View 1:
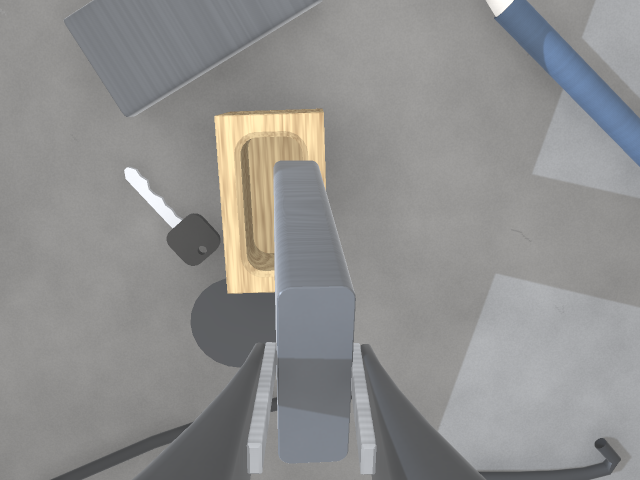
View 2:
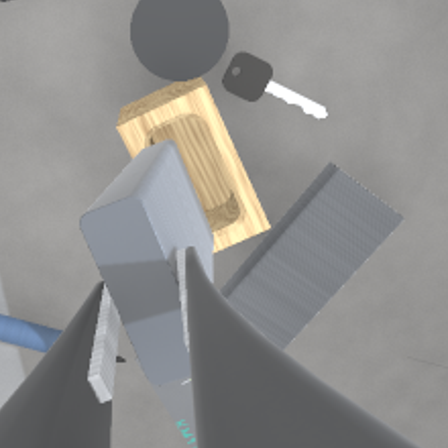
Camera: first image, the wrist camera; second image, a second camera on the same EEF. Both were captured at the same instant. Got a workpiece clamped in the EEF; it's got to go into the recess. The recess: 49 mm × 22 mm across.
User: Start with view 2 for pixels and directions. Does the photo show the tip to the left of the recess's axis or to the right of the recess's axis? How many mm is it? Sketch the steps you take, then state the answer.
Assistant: Tip at (176, 196), recess at (196, 179)
Gap along the axis ≈ 14.8 mm
Pushed straight in, it lands at (174, 183)
Its miss has a component of 22.1 px to the left
Scale that way ≈ 2.54 px/mm
Offset = 22.1 / 2.54 = 8.7 mm
Final answer: 8.7 mm left
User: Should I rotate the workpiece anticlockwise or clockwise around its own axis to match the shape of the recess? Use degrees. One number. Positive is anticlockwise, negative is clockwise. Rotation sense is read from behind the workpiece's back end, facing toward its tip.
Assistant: +3
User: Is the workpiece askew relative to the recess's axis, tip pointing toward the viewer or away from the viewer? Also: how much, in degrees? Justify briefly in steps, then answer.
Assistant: Tip at (176, 196)
50 mm back along its center line: (163, 238)
If it were straight, that would be at (185, 256)
The difference has a component of 21.4 px toward the viewer
At about 3.26 px/mm, that's 21.4 / 3.26 = 6.6 mm
Its back end leans asin(6.6 / 50) = 8° that way, so its tip points away from the viewer
Final answer: 8 deg away
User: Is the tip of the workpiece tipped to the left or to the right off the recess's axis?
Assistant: Right
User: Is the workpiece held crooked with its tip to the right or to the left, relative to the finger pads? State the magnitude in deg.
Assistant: 4 deg right
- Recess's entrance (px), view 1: (273, 206)
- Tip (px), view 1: (296, 221)
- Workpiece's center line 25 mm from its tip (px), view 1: (299, 251)
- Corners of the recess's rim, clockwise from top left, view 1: (238, 138), (301, 136), (307, 271), (247, 273)
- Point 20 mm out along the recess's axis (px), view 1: (269, 218)
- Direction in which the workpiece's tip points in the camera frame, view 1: [-0.08, -0.39, 0.92]
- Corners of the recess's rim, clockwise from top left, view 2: (143, 136), (195, 112), (245, 220), (196, 242)
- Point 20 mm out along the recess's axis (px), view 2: (200, 196)
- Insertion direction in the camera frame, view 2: [-0.02, -0.29, 0.96]
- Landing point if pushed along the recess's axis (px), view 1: (297, 212)
